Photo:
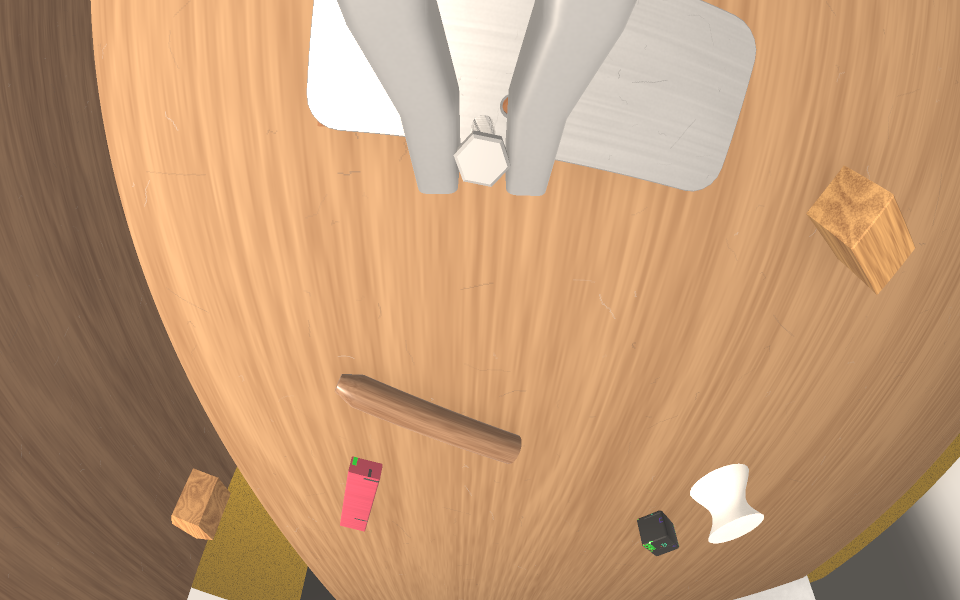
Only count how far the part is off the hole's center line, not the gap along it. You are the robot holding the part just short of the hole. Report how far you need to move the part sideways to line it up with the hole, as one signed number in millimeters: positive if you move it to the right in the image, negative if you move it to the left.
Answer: +8.5 mm
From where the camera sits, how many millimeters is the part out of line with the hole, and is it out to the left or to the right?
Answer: 8.5 mm, to the left
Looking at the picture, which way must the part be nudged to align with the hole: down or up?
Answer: Up
